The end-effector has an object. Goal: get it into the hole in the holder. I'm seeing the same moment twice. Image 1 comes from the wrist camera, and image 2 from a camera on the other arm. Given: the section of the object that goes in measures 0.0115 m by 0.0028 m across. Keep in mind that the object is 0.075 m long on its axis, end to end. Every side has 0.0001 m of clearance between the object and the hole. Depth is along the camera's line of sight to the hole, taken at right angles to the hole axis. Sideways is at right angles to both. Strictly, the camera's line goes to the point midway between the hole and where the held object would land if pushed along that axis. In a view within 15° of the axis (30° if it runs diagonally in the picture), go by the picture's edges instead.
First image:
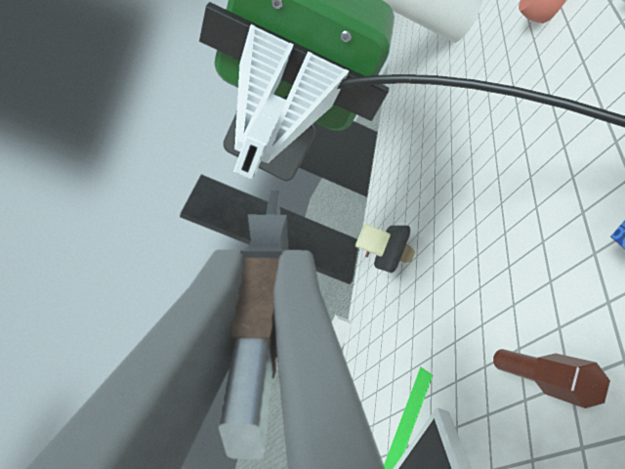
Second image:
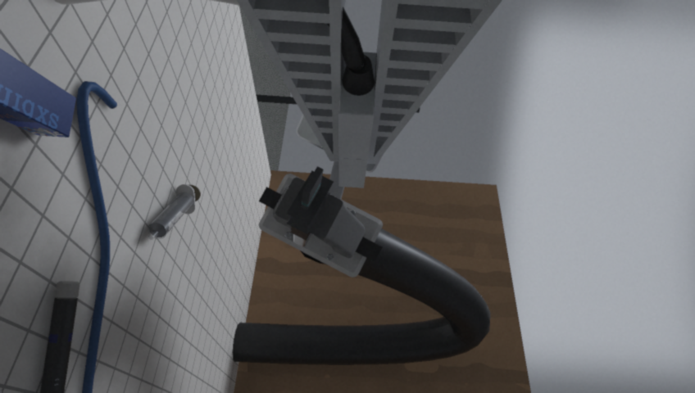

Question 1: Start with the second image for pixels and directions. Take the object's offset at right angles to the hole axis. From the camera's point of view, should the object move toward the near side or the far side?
Toward the near side.
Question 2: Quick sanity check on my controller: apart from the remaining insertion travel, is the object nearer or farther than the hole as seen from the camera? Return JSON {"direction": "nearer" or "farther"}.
{"direction": "farther"}
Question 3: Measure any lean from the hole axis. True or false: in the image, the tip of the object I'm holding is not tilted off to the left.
True
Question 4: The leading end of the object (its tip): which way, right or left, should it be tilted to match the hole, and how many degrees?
Left, 7.0°
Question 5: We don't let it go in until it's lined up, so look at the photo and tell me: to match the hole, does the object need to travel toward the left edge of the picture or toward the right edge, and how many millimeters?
Toward the right edge, 13 mm
